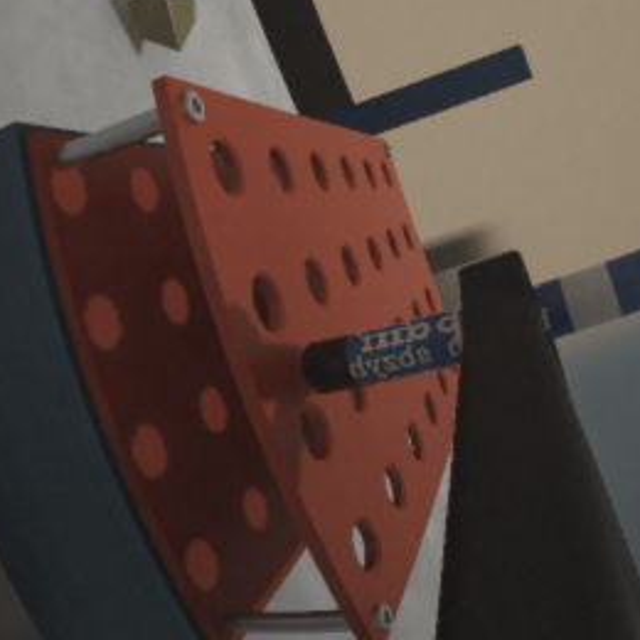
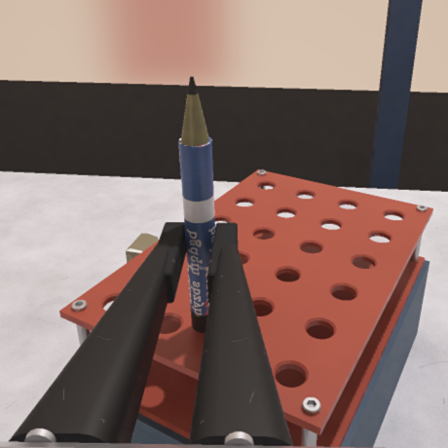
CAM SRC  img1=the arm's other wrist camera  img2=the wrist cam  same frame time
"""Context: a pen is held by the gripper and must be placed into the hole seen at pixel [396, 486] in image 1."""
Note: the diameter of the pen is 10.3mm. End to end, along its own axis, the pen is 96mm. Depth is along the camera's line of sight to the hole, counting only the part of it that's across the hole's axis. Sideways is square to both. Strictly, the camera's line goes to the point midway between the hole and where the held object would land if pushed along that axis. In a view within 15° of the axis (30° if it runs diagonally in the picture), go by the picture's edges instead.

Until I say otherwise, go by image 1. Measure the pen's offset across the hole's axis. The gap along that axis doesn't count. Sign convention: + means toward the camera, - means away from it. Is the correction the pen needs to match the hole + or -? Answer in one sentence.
The correction is -.
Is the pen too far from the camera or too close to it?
Too close to the camera, by 33.4 mm.
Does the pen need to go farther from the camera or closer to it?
Farther from the camera, by 33.4 mm.
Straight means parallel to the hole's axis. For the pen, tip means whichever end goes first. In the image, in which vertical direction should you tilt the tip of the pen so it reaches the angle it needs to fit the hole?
Down
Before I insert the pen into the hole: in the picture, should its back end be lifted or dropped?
Lifted
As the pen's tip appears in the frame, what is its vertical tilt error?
Tip tilted up
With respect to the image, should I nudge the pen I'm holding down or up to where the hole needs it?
down
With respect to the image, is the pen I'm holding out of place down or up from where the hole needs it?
up
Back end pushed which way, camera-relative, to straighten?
Away from the camera.
